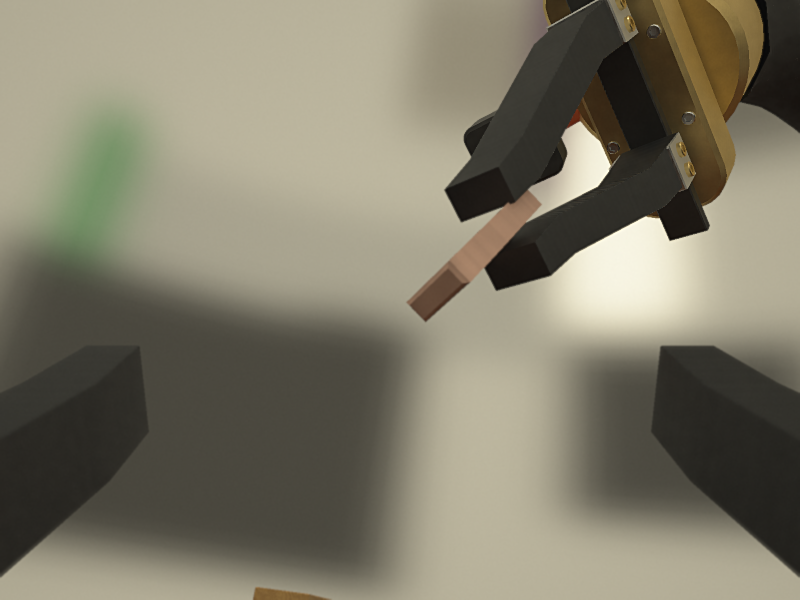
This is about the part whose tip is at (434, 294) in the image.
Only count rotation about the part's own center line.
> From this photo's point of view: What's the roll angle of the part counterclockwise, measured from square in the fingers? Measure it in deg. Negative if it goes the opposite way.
21
